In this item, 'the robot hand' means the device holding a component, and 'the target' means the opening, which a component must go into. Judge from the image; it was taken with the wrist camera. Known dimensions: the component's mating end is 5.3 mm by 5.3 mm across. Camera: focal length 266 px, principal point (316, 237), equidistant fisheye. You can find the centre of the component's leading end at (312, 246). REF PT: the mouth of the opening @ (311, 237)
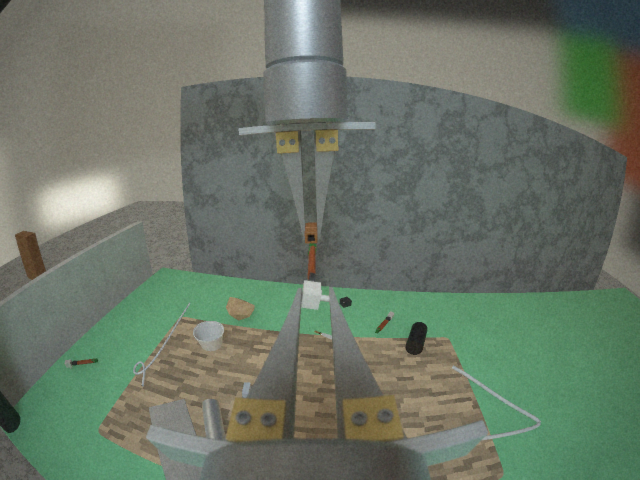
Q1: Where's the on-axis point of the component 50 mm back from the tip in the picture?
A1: (311, 282)
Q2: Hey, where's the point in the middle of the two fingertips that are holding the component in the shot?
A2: (315, 289)
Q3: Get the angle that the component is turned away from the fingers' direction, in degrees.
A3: 0°
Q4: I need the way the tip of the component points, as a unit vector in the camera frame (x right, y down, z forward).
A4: [0.00, -0.40, 0.92]
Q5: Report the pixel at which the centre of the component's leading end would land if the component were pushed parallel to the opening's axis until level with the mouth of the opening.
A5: (312, 237)
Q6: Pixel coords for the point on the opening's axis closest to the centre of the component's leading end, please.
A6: (310, 246)
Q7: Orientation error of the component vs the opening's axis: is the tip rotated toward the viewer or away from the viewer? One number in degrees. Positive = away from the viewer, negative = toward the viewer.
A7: 0
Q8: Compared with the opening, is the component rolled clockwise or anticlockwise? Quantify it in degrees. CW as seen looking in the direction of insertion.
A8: Hard to tell from this view: somewhere between 29° clockwise and 11° anticlockwise. A closer look or another angle would help.
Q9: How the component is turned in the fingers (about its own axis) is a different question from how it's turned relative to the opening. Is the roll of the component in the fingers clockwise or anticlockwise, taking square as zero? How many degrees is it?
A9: Can't tell exactly from this view: somewhere between 26° clockwise and 14° anticlockwise. A closer look or another angle would help.
